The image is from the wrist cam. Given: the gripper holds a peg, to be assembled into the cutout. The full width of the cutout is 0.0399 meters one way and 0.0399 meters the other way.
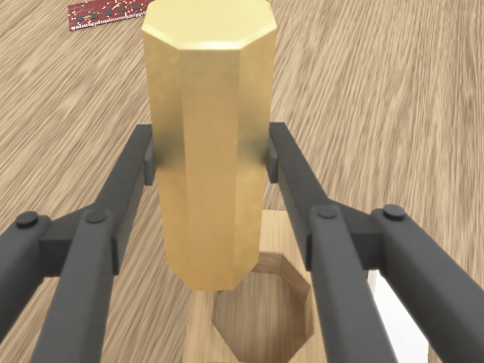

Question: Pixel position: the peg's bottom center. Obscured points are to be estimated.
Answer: (212, 247)

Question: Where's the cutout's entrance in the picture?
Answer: (262, 303)

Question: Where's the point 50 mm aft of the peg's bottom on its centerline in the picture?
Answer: (211, 158)

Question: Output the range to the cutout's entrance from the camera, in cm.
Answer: 20.2 cm

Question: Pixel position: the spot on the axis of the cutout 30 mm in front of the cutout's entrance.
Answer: (265, 278)

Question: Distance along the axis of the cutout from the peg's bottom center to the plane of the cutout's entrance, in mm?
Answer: Hard to tell when looking along the axis: probably 10 to 31 mm. A side view would help.

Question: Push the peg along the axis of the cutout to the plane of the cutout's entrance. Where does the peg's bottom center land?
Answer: (214, 262)

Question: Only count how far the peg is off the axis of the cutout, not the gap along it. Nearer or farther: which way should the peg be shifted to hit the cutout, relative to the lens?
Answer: Nearer

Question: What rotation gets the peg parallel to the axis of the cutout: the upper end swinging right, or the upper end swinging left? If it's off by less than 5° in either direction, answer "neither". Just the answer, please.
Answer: neither

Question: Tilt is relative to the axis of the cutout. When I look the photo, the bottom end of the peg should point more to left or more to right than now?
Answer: right

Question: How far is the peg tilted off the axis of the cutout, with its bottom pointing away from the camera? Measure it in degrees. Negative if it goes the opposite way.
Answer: -13

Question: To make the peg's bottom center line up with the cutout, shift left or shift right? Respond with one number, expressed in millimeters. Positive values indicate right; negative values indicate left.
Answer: 20
